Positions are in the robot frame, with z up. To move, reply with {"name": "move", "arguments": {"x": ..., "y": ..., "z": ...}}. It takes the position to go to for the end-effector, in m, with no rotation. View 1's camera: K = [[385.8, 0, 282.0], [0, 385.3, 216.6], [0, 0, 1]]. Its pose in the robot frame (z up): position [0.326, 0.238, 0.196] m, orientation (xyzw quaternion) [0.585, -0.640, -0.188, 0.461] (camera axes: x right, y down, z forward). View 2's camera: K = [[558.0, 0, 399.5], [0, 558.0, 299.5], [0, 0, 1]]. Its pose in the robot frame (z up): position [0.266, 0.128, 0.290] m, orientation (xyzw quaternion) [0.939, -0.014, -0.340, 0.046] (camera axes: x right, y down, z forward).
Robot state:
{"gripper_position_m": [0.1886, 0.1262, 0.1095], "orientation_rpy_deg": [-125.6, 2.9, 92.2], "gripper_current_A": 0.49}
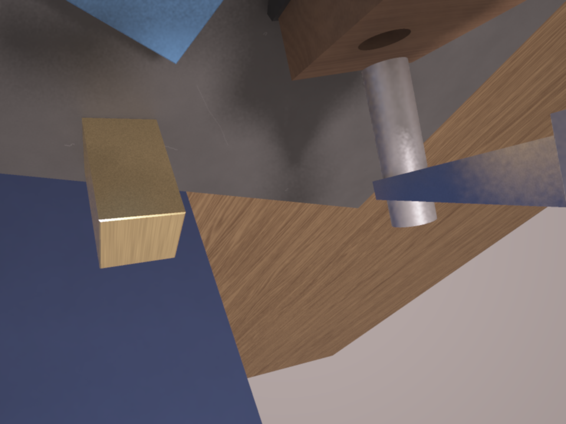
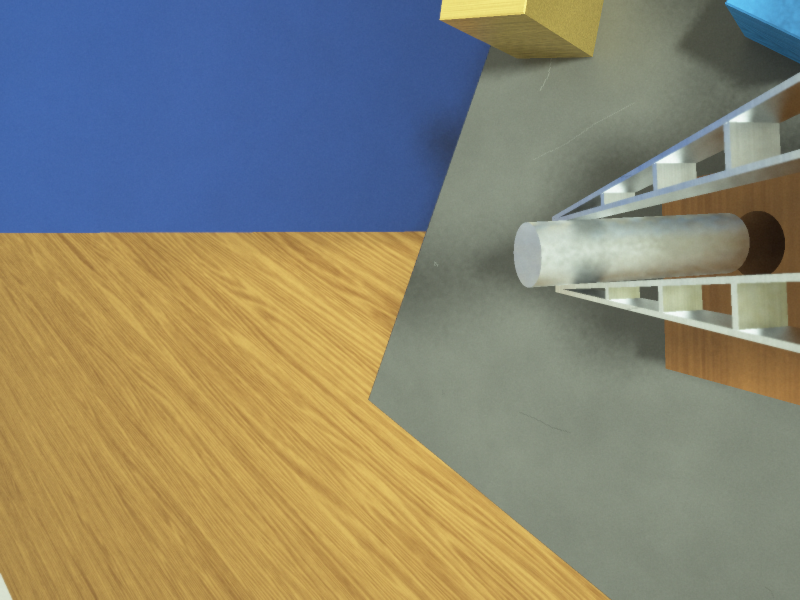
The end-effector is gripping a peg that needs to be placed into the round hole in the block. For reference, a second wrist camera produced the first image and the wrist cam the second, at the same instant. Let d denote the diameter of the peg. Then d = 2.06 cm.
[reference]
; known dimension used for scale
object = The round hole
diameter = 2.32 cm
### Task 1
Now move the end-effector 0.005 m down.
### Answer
{"name": "move", "arguments": {"x": 0.1886, "y": 0.1262, "z": 0.1045}}
